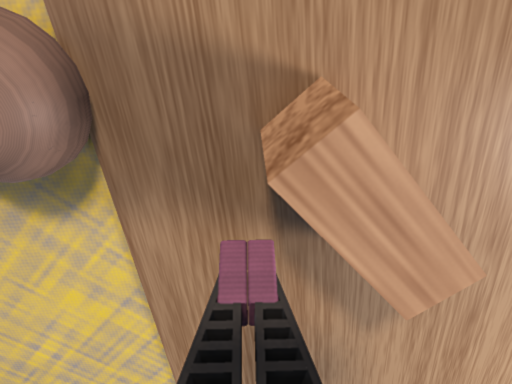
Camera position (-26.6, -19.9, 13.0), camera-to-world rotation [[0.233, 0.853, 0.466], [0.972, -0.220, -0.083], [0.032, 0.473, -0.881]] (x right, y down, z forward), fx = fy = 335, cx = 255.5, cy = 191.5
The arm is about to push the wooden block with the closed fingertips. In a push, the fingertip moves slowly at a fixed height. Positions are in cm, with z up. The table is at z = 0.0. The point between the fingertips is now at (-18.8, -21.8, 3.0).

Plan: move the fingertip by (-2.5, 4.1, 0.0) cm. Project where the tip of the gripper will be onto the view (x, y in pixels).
(348, 171)

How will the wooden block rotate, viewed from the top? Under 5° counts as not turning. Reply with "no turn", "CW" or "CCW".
CW
